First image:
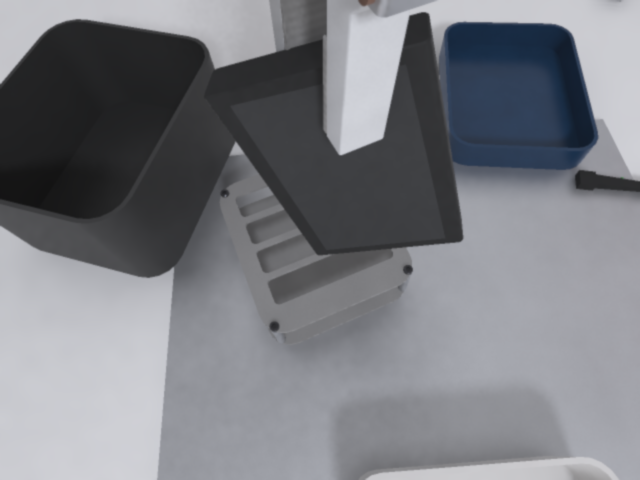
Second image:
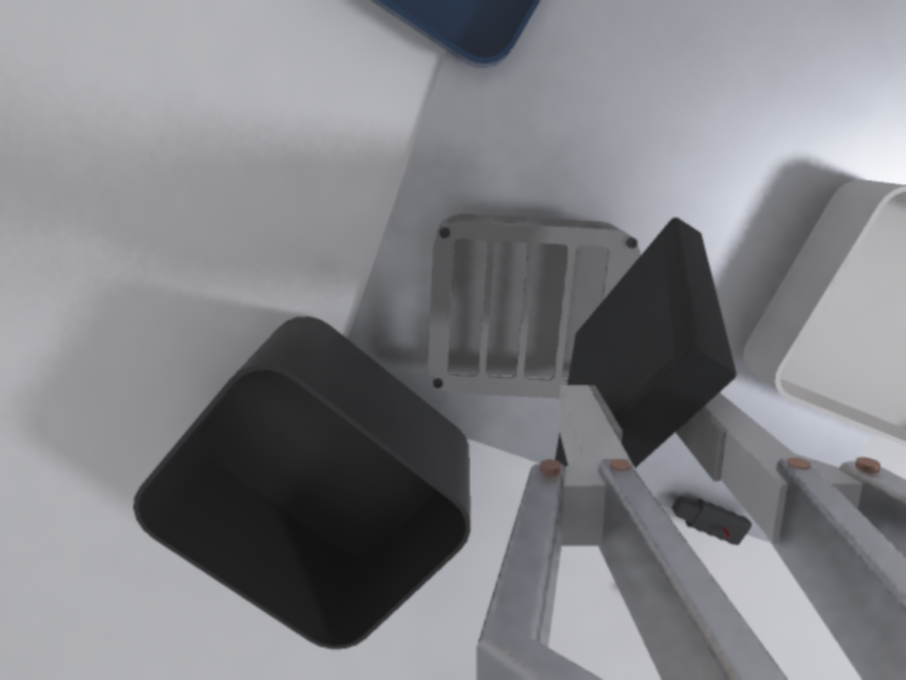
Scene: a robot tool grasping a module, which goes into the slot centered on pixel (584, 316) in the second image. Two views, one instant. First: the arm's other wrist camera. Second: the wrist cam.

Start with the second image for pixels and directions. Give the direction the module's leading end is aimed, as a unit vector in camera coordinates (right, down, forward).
[0.24, -0.50, 0.83]
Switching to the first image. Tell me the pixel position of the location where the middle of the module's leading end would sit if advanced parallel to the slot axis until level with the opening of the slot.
(380, 267)
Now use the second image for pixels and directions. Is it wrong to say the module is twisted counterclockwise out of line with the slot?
Yes
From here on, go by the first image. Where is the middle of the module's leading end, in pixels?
(385, 236)
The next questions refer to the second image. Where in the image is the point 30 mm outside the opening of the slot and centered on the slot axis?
(597, 335)
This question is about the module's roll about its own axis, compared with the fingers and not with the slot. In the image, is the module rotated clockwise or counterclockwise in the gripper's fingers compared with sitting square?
clockwise
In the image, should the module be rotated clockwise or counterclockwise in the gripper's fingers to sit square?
counterclockwise
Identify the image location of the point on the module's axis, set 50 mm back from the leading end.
(634, 349)
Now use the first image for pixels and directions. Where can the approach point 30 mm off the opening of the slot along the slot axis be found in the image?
(328, 245)
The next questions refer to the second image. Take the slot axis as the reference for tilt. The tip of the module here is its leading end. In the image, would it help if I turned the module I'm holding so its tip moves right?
No
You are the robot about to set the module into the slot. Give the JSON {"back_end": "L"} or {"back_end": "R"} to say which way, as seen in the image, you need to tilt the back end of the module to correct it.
{"back_end": "R"}
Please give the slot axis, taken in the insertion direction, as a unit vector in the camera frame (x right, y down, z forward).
[0.00, -0.32, 0.95]
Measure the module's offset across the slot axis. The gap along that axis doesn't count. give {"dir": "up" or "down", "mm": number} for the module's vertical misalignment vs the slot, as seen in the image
{"dir": "up", "mm": 24}
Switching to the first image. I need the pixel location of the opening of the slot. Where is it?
(331, 268)
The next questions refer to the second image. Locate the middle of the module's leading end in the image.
(634, 288)
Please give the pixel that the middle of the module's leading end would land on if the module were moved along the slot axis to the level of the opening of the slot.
(612, 268)
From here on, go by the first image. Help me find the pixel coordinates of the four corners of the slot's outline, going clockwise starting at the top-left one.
(266, 280), (382, 232), (395, 256), (276, 306)
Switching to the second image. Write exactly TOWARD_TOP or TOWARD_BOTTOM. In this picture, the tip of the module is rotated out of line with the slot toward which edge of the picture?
TOWARD_TOP
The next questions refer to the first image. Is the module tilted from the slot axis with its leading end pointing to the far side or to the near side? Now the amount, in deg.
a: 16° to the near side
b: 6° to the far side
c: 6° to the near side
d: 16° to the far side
c
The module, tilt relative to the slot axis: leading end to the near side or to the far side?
near side
